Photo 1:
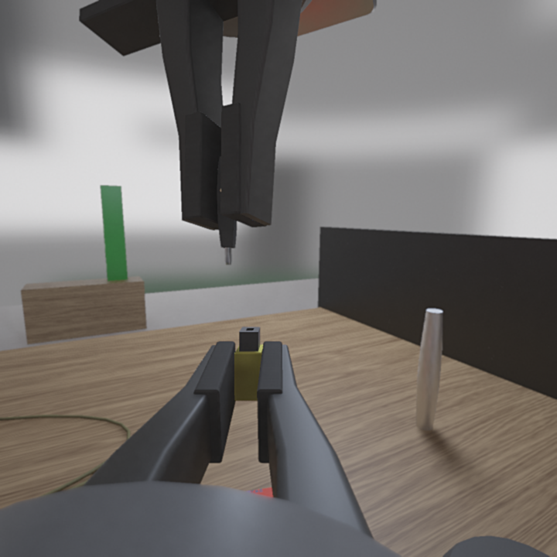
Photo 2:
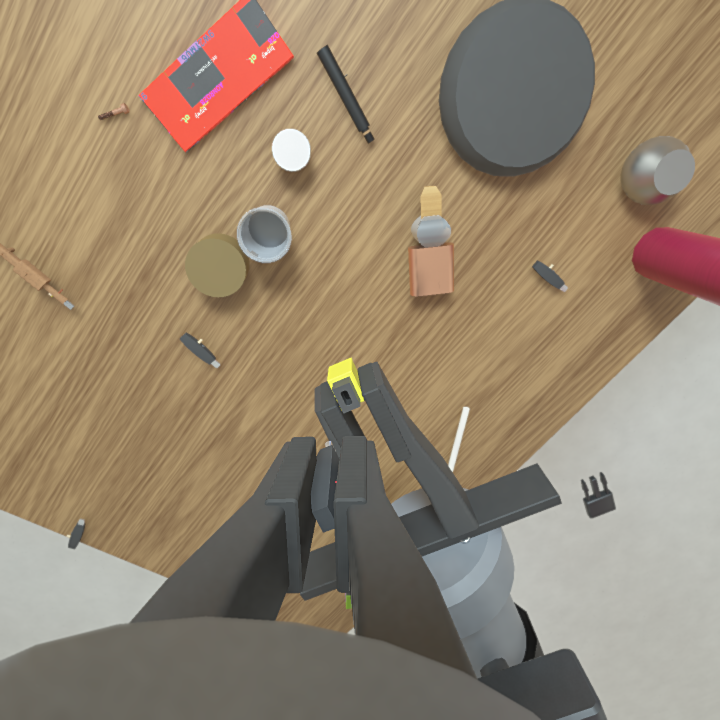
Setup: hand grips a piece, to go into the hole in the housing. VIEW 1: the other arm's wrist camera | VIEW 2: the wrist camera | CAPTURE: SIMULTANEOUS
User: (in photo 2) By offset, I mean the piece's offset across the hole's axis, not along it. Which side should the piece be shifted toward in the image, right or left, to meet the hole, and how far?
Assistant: Right, 4.3 mm

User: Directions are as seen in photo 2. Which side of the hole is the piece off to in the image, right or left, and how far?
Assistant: Left, 4.3 mm

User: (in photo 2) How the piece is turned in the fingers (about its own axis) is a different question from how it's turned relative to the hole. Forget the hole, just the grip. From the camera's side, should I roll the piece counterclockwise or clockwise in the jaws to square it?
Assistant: clockwise

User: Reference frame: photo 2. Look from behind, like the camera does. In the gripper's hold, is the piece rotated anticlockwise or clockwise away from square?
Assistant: It's rotated anticlockwise by 21 degrees.

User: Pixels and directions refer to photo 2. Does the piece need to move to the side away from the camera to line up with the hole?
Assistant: No

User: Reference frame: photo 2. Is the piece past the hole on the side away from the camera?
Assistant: Yes

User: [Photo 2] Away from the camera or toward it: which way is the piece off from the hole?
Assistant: away
